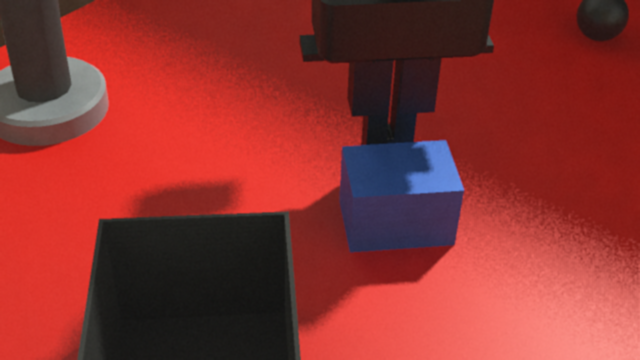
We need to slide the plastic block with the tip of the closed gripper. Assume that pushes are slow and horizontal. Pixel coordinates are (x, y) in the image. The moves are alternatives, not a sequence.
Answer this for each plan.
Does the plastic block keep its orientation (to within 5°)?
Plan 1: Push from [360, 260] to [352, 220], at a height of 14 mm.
No
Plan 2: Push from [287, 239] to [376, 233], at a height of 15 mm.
No
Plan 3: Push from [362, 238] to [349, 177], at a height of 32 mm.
No
